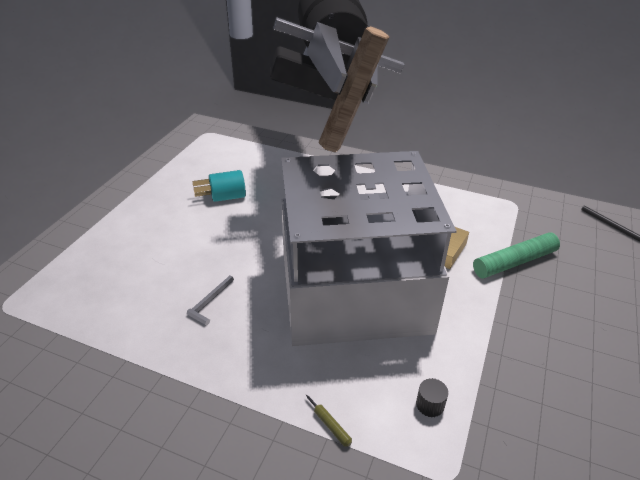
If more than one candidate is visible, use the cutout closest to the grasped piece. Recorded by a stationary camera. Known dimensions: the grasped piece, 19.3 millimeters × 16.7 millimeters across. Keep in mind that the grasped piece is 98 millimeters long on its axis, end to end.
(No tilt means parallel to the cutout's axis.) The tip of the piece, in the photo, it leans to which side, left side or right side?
left
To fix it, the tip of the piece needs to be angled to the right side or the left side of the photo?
It needs to be angled to the right side.
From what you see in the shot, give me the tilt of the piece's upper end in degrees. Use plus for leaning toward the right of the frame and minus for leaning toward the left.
20°
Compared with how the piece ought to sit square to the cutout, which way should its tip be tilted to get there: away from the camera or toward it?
Away from the camera
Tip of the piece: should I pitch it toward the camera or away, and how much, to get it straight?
Away, 4°
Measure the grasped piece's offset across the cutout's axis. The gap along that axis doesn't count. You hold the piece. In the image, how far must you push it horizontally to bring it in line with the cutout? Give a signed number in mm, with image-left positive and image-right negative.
+3.4 mm
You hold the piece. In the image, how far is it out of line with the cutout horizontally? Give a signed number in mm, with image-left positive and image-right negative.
-3.4 mm
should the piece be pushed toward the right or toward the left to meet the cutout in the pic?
toward the left
